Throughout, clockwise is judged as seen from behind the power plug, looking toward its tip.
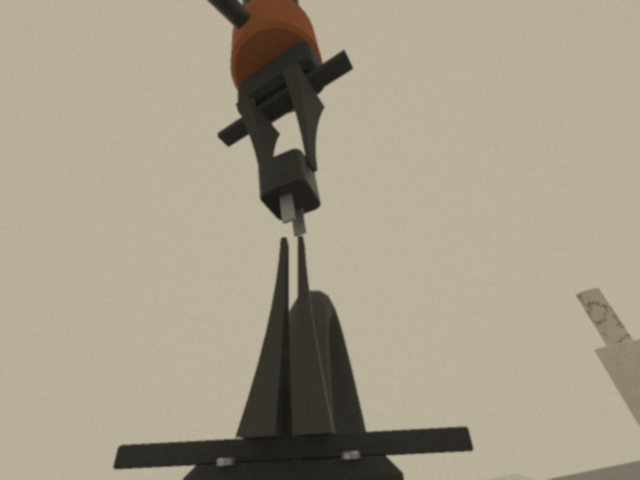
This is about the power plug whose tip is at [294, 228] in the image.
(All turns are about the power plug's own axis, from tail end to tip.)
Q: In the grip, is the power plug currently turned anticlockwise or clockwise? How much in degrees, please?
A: Anticlockwise, 8°
